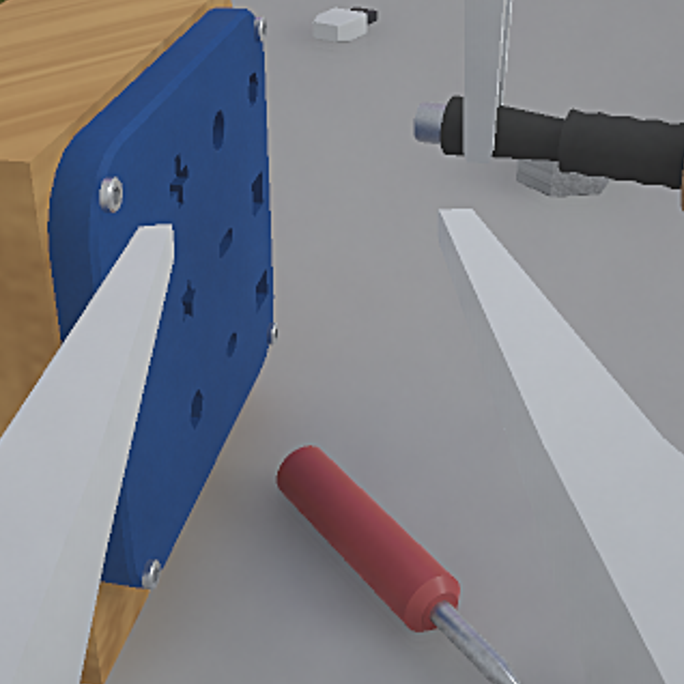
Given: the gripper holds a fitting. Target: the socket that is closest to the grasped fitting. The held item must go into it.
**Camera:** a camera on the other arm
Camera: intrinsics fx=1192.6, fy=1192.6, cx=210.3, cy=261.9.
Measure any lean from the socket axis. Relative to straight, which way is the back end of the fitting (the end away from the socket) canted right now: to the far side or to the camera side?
Camera side
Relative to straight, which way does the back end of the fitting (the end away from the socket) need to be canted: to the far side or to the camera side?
Far side
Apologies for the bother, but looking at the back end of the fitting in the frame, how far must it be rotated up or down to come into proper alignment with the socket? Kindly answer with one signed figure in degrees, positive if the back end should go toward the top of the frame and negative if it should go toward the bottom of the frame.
+4°
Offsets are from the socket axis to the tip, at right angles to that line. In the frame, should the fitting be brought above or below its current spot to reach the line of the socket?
Below
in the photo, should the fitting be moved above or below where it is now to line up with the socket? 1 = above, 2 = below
2
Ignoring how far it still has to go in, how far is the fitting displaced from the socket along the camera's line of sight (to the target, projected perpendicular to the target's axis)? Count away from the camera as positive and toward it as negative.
-3 mm
